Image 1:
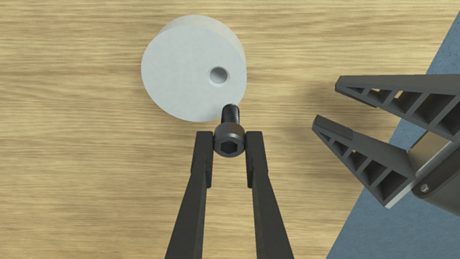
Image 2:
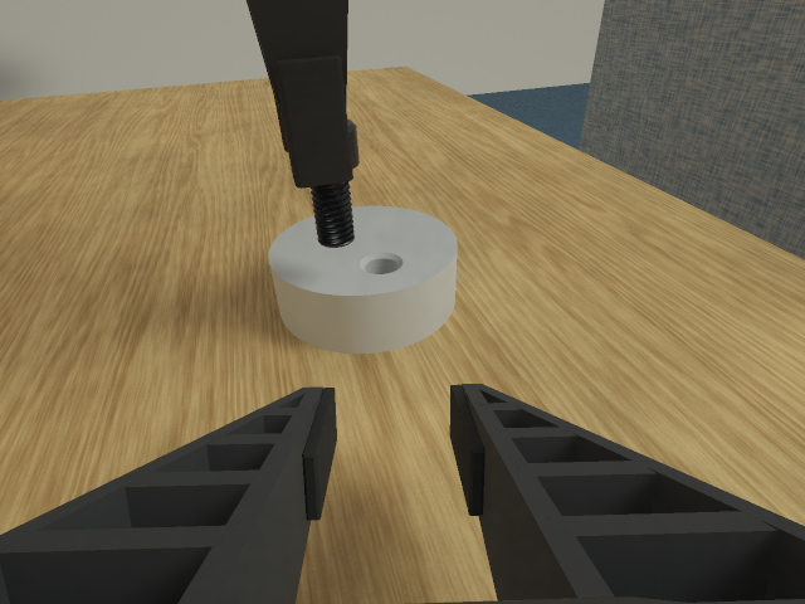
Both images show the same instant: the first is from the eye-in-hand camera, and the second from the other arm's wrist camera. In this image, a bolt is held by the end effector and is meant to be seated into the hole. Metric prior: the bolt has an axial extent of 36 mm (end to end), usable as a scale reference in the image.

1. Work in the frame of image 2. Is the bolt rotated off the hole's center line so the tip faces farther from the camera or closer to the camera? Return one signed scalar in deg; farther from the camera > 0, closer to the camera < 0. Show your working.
If it were straight, the bolt would be seen about 63° from end-on
It's seen about 63° from end-on
Its back end leans 63 - 63 = 0°
Answer: 0
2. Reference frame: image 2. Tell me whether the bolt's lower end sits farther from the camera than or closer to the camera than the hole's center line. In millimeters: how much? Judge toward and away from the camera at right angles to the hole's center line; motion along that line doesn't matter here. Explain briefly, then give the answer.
Image 2: tip at [336, 239], hole at [381, 262]
Image 1: tip at [230, 110], hole at [218, 77]
Let g be the gap along the axis, d the offset away from image 2's camera, and s the offset to the right in image 2
s ≈ -14.3 mm
In image 2 it looks 8.2 mm out along the axis: 0.87 g + 0.5 d + 0.02 s = 8.2
In image 1 it looks 11.4 mm across the axis (right is positive): -1.0 d + 0.01 s = 11.4
Solving: g = 16.4 mm, d = -11.5 mm
Answer: closer, 11.5 mm
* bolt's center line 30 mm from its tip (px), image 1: [229, 140]
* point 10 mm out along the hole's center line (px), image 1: [217, 84]
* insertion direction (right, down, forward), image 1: [0.03, -0.62, 0.78]
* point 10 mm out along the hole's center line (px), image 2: [379, 237]
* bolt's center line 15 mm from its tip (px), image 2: [331, 195]
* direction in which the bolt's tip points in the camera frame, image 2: [0.03, 0.82, 0.57]
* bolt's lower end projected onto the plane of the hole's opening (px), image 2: [341, 283]
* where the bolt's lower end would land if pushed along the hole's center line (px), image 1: [231, 97]
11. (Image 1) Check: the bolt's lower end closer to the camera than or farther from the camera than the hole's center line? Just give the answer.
farther
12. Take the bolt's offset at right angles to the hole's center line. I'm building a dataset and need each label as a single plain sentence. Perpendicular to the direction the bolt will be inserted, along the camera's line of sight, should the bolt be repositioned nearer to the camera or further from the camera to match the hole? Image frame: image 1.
It should be repositioned nearer to the camera.
